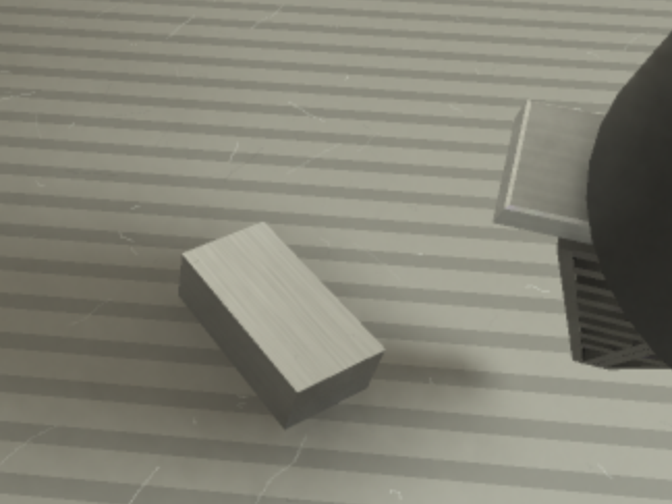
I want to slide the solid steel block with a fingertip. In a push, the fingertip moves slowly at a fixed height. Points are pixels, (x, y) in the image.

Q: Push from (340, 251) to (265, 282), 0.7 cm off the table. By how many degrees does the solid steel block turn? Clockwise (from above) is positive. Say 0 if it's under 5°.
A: -31
